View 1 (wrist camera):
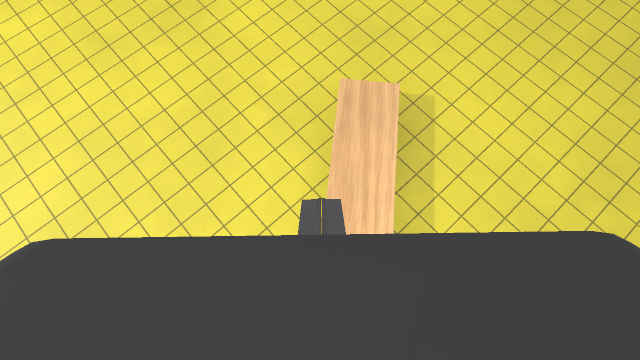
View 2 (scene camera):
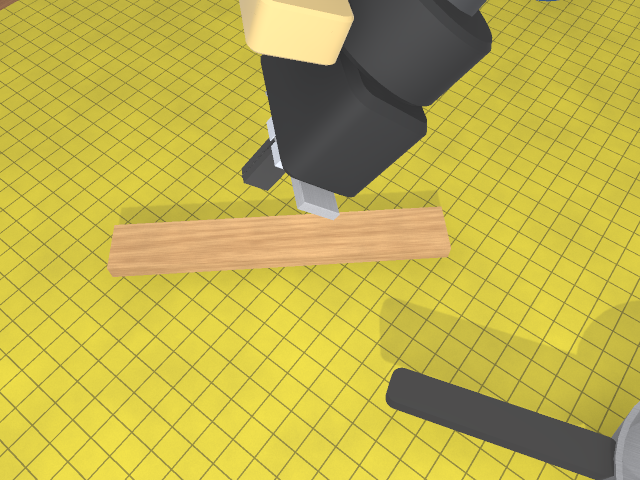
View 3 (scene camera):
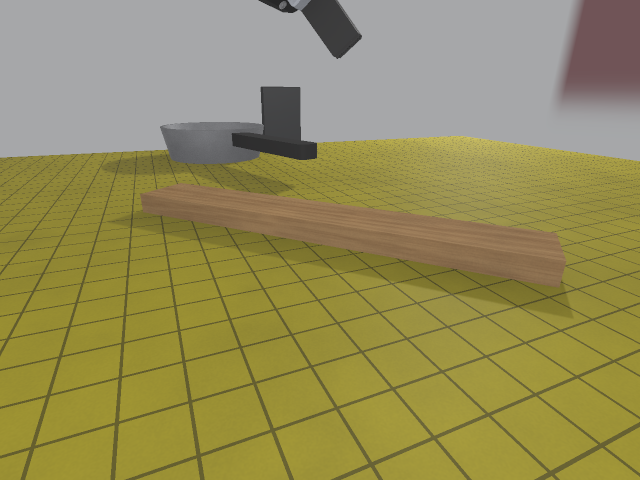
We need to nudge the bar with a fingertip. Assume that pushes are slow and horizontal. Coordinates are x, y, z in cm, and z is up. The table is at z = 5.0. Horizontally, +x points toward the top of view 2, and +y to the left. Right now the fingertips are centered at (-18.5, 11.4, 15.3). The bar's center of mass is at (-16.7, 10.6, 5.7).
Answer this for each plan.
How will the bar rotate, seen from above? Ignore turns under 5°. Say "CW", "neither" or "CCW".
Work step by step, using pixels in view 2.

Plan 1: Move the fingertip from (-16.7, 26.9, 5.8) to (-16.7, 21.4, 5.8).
Center of mass: (280, 241)
Path: (67, 241) to (139, 241)
Looking along the push, its line passes 0.1 cm right of the center of mass.
That leaves almost no lever to turn it.
Answer: neither
